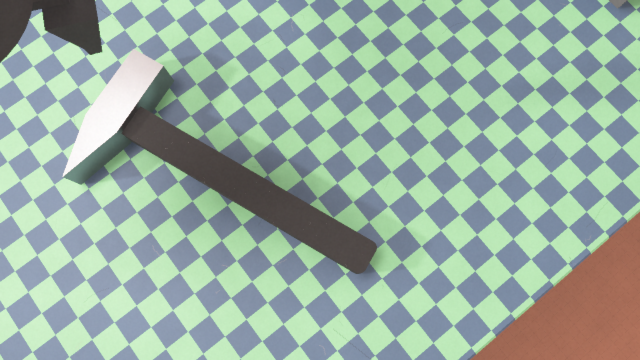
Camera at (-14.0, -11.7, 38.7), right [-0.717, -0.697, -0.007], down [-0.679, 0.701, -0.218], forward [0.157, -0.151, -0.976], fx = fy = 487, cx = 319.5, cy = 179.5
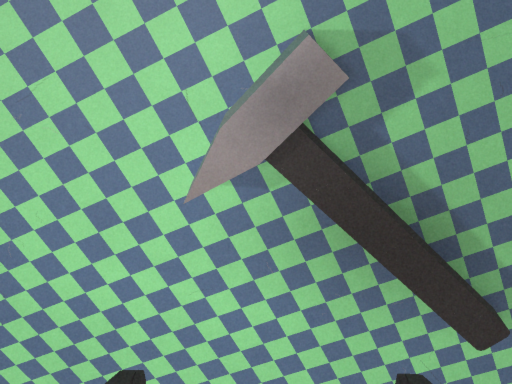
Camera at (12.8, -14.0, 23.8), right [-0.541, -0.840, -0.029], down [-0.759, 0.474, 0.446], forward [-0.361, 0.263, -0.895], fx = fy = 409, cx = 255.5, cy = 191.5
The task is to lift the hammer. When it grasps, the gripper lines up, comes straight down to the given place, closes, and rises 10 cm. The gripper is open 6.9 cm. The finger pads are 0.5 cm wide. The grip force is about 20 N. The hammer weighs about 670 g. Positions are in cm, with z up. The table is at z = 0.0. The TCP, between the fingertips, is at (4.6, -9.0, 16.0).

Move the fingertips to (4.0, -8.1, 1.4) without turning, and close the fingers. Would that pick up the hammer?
No
